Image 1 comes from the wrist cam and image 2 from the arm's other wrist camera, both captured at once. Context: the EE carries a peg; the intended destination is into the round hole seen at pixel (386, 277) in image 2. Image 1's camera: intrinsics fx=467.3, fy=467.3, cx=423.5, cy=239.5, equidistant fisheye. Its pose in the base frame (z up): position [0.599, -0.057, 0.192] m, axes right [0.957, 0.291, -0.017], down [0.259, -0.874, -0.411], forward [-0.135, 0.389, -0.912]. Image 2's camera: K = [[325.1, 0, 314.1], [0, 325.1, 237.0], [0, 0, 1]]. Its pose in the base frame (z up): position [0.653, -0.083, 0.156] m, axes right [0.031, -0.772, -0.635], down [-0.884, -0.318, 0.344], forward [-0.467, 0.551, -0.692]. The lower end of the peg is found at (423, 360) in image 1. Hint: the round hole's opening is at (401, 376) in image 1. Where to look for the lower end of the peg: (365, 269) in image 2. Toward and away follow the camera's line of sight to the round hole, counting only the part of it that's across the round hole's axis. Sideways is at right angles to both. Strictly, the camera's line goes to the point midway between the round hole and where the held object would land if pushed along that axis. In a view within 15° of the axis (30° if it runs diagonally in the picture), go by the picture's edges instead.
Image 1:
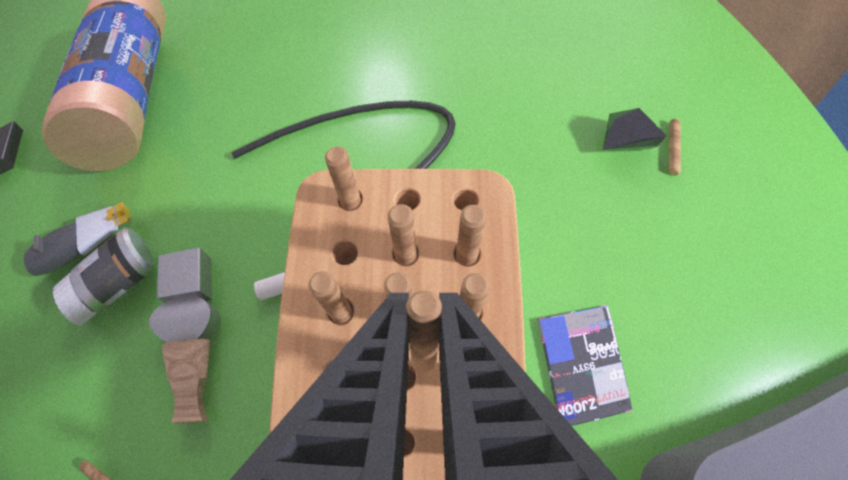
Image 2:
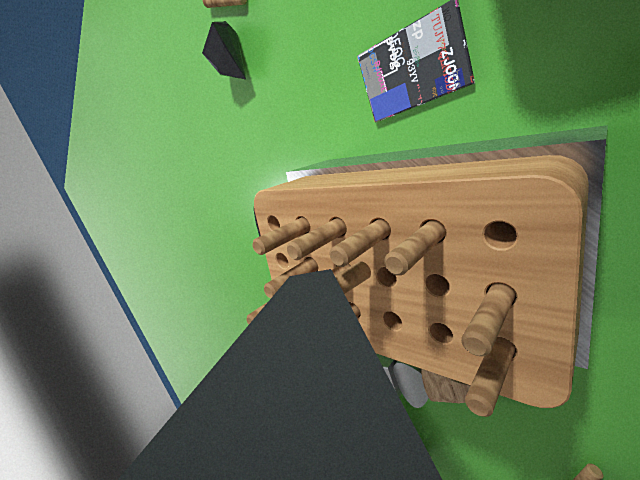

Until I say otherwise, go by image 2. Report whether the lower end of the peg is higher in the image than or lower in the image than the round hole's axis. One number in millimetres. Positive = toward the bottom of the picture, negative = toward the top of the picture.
-6.8
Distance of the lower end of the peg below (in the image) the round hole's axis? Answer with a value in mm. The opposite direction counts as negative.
-6.8
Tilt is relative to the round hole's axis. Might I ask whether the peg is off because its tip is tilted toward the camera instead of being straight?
Yes
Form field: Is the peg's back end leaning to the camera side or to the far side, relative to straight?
The back end leans 4° to the far side.
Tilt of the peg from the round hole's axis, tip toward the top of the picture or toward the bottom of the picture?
Down
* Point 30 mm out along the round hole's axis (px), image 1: (392, 357)
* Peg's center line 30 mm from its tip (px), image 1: (423, 318)
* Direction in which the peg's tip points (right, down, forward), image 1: [0.00, 0.51, 0.86]
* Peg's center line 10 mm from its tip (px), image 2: (345, 280)
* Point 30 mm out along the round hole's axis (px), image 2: (336, 321)
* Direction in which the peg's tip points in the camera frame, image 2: [0.72, -0.32, 0.62]
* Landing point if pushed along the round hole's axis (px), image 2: (375, 260)
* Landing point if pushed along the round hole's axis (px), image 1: (424, 364)
